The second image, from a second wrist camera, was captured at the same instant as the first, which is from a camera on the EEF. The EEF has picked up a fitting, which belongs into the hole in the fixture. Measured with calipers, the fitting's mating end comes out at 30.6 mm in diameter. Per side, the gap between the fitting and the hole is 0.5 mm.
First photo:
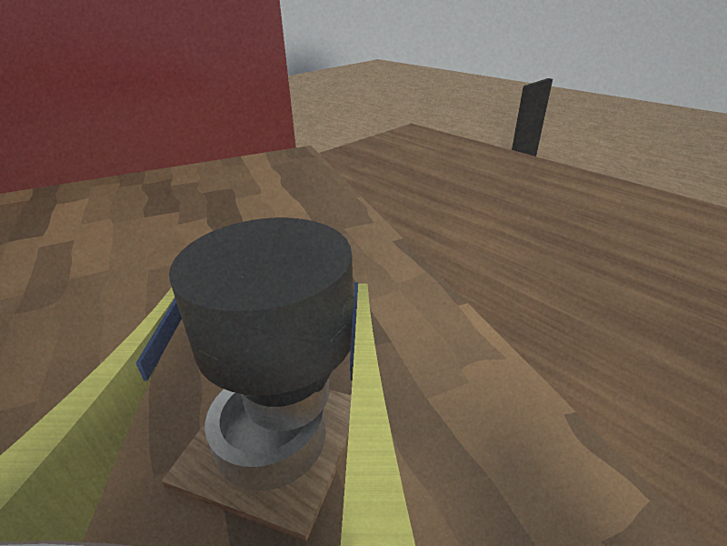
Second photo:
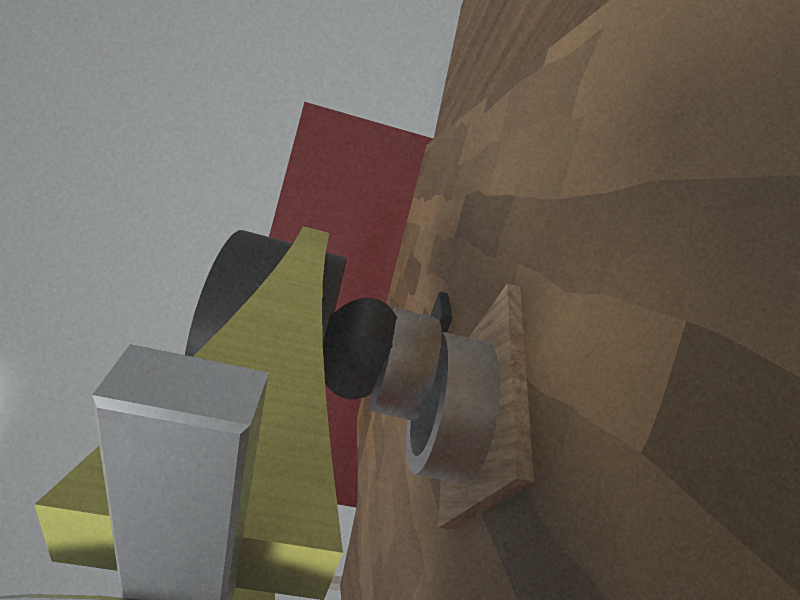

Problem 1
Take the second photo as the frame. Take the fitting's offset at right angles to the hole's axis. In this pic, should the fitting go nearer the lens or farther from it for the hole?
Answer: Farther
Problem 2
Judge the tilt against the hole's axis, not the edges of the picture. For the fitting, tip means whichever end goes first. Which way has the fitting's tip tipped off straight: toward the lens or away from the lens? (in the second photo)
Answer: Toward the lens, by 2°.
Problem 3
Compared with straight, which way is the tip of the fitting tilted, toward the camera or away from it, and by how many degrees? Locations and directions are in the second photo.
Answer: Toward the camera, 2°
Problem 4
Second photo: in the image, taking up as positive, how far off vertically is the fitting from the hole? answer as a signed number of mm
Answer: +9.0 mm
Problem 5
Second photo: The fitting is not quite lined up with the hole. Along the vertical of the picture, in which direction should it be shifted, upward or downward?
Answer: Downward
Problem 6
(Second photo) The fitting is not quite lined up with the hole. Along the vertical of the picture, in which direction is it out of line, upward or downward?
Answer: Upward
